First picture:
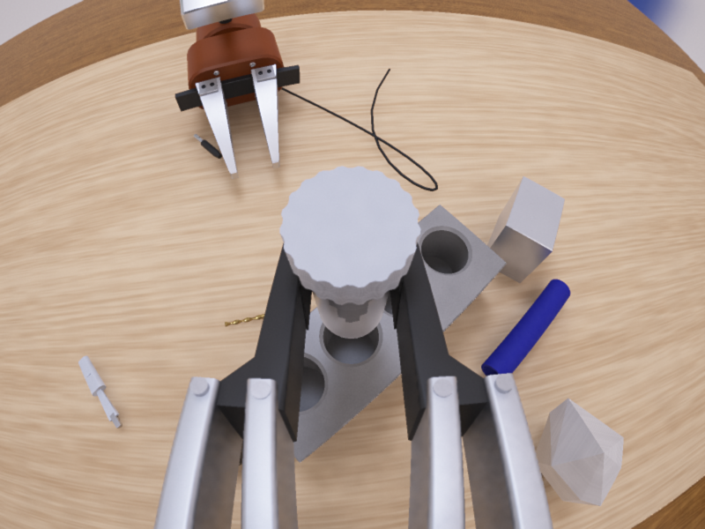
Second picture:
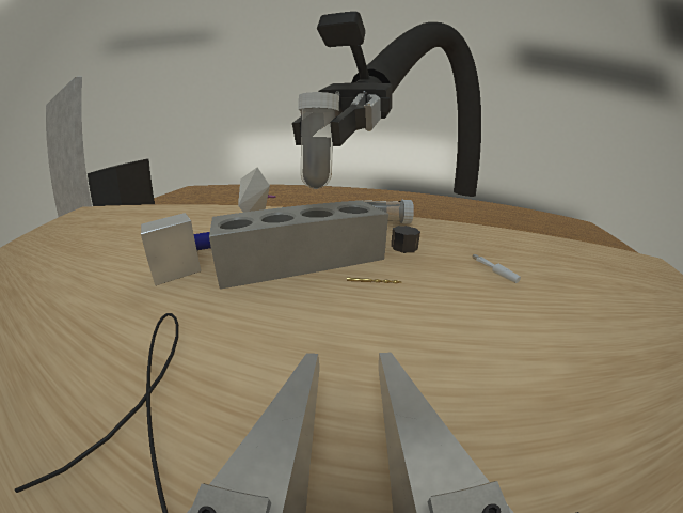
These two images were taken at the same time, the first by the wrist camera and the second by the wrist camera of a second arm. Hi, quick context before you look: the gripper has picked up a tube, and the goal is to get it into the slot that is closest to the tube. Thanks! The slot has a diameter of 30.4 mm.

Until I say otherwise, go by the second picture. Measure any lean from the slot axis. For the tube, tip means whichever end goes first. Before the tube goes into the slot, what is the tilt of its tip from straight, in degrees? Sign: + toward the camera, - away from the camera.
+1.6°

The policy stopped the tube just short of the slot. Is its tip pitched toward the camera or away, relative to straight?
Its tip is pitched toward the camera.

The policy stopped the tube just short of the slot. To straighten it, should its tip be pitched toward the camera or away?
Its tip should be pitched away from the camera.

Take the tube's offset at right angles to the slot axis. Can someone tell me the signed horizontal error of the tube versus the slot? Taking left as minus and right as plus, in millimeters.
-1.4 mm

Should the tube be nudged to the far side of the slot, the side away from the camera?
Yes

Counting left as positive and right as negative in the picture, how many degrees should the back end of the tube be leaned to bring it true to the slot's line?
1.6°

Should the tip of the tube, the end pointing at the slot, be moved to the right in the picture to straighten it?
Yes

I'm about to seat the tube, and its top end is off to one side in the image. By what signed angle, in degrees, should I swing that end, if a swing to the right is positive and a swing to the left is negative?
-1.6°
